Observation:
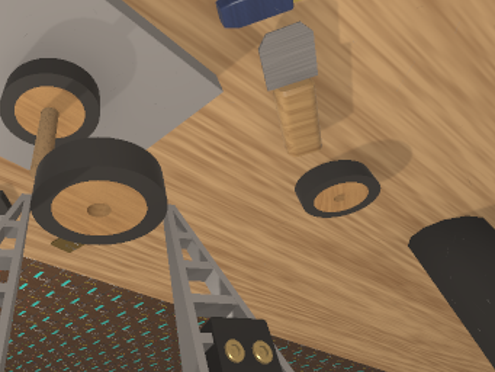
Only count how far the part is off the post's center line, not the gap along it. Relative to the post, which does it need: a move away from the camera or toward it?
away

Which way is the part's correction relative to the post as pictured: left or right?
Left

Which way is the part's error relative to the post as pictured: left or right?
Right

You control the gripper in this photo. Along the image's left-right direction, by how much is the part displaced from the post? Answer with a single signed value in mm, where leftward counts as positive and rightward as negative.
-25.0 mm
